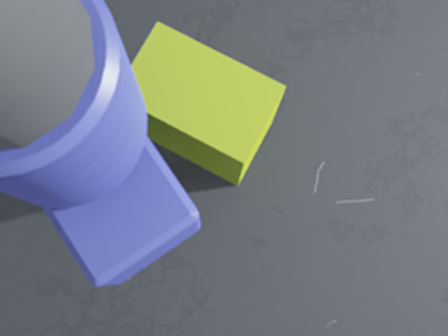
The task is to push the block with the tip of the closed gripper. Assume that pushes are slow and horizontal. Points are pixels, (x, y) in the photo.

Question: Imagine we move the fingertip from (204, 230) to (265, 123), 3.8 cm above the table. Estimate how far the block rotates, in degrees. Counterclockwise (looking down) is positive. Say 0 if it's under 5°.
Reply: 44
